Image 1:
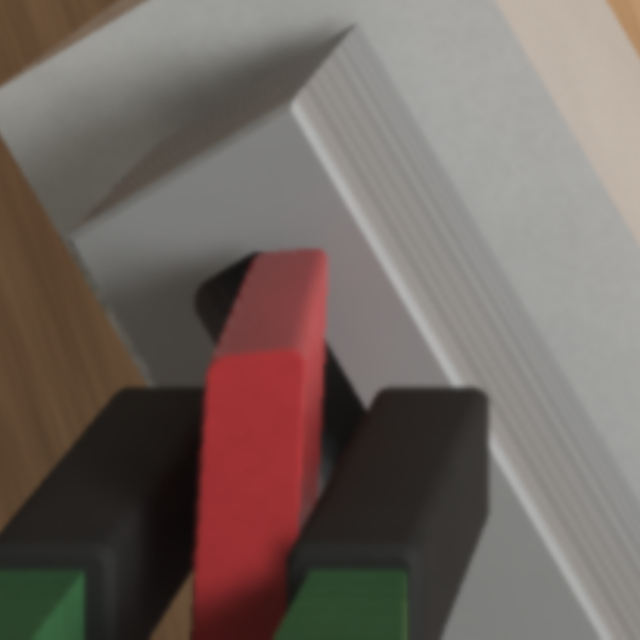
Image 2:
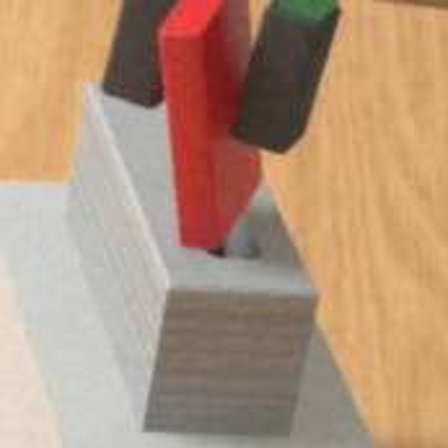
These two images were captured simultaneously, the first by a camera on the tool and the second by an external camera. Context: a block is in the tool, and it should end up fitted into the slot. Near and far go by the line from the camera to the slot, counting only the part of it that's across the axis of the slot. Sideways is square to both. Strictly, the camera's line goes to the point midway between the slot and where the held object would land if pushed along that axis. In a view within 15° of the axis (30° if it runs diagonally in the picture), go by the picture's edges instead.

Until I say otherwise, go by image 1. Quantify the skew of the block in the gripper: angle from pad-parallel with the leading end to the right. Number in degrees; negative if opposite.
-15
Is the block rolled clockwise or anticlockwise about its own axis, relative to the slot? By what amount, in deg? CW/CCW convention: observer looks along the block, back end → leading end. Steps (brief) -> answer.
Across its leading end, its midline runs from (244, 382) to (323, 374)
Matched to the slot, that would run from (248, 403) to (318, 354)
So it's rolled about 31° clockwise
Final answer: clockwise, 31°
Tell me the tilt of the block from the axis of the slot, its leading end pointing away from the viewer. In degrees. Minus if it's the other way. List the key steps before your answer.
Leading end at (283, 378)
20 mm back along its center line: (261, 467)
If it were straight, that would be at (191, 540)
The difference has a component of 89.8 px toward the viewer
At about 17.36 px/mm, that's 89.8 / 17.36 = 5.2 mm
Its back end leans asin(5.2 / 20) = 15° that way, so its leading end points away from the viewer
Final answer: 15
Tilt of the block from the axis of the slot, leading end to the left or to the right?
left
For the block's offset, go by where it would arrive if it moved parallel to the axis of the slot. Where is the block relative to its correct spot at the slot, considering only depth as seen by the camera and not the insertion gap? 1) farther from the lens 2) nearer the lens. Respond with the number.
2
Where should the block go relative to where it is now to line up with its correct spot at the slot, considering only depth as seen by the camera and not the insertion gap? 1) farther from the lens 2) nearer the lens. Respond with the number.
1
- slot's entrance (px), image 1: (291, 378)
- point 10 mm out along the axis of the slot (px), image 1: (250, 450)
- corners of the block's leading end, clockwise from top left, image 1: (251, 252), (329, 246), (317, 507), (236, 517)
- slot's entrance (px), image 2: (221, 225)
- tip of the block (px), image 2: (221, 212)
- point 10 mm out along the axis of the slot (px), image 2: (235, 150)
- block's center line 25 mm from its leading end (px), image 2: (205, 30)
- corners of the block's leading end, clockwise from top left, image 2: (224, 173), (265, 177), (218, 251), (176, 247)
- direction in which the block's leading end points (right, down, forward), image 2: [0.18, 0.72, 0.67]
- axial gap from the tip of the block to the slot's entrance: 2.1 mm
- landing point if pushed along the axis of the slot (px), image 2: (218, 227)
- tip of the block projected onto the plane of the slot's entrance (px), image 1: (292, 364)
